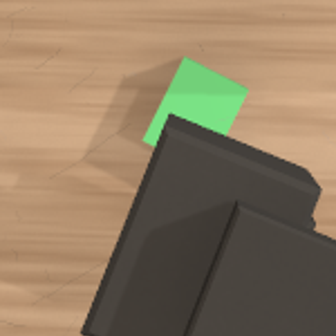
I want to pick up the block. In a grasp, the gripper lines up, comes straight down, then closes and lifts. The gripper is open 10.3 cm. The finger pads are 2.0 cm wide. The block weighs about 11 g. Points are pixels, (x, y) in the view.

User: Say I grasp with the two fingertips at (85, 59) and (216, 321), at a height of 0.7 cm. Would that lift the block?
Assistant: No
